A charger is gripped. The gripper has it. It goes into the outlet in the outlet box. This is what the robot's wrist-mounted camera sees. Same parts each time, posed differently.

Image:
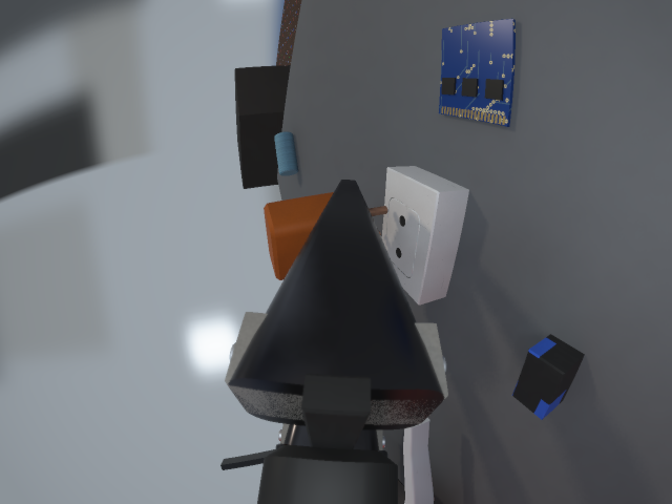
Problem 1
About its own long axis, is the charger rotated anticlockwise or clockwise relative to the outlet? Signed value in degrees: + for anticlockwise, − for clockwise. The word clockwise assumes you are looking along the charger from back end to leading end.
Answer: -21
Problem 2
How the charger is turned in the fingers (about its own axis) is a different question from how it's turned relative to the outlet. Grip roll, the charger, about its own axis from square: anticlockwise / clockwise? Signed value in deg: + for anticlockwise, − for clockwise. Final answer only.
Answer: -10
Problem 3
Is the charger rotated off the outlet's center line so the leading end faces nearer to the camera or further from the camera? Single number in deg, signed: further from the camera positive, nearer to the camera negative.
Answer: -1
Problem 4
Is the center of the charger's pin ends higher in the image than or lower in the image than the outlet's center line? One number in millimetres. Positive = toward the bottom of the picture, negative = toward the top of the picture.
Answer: -10
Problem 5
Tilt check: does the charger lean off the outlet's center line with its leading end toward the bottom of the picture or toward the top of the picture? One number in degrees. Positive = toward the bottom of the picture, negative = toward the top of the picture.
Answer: -2
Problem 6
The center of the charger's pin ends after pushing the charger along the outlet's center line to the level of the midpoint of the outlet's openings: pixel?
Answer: [388, 221]
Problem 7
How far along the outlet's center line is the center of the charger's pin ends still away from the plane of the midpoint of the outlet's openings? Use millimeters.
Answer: 3 mm

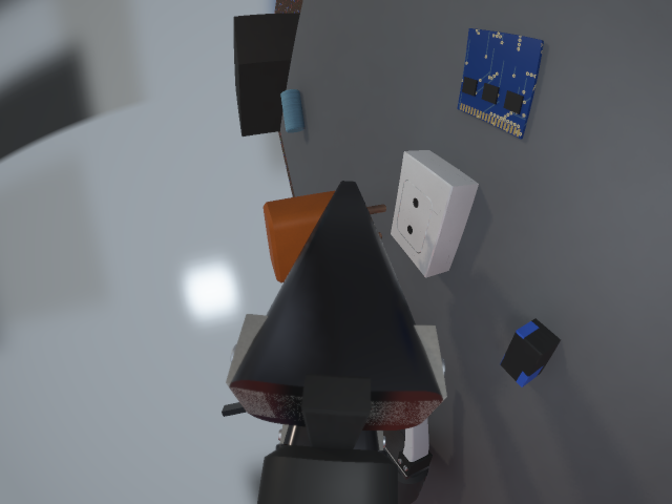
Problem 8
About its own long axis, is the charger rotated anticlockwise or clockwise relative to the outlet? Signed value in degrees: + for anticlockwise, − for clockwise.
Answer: 0
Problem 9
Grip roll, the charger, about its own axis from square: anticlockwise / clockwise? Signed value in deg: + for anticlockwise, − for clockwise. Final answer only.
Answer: 0
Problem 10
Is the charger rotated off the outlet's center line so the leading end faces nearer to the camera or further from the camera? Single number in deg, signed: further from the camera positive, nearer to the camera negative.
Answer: 0
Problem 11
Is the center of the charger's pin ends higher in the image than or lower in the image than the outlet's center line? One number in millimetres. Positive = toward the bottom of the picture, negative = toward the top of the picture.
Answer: 0
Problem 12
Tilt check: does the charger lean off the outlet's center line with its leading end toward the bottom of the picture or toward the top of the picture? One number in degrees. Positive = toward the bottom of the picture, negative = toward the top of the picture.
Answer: 0
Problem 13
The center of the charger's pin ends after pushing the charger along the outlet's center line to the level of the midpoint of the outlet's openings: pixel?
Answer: [412, 216]
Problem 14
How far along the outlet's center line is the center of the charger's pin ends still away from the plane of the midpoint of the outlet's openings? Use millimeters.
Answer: 20 mm
